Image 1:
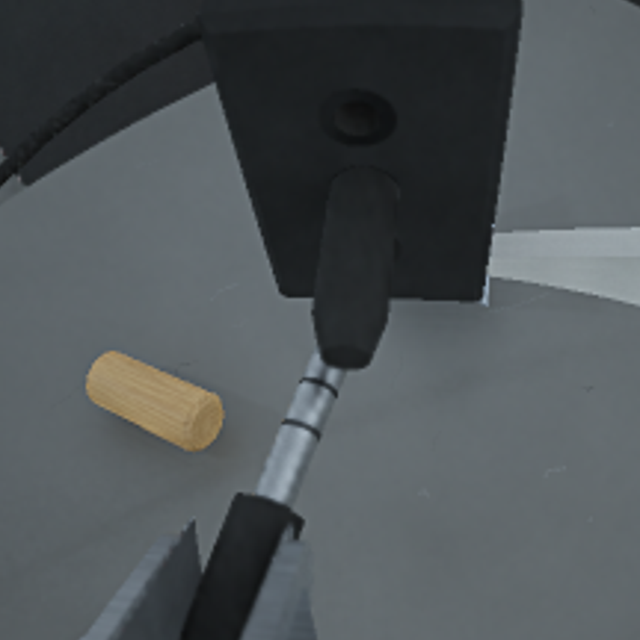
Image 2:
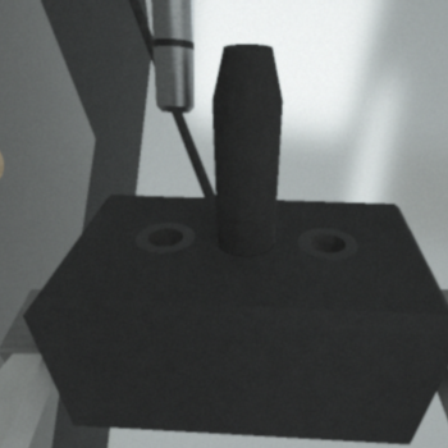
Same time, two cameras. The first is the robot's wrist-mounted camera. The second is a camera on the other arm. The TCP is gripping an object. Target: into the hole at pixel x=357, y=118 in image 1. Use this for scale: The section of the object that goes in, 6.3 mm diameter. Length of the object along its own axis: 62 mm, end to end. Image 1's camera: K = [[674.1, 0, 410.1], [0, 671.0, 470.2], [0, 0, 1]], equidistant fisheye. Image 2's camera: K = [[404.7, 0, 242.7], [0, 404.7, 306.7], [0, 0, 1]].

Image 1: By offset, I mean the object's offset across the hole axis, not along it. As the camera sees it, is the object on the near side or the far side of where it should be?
the far side
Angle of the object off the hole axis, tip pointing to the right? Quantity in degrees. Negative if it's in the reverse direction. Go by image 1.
+15
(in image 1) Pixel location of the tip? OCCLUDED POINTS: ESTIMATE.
[339, 340]
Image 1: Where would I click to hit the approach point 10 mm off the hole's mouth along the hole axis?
[350, 165]
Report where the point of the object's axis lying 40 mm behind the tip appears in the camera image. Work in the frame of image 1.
[245, 572]
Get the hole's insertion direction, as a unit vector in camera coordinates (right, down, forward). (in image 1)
[0.05, -0.94, 0.33]
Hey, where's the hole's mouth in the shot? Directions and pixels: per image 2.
[327, 243]
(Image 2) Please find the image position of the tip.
[175, 112]
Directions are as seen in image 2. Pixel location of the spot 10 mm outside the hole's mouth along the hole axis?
[335, 194]
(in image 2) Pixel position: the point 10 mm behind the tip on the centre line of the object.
[173, 41]
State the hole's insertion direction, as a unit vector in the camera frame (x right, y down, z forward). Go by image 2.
[-0.01, 0.76, 0.65]
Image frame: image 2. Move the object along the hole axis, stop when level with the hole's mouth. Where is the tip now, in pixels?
[186, 230]
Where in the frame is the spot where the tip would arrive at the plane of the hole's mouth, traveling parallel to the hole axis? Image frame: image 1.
[351, 235]
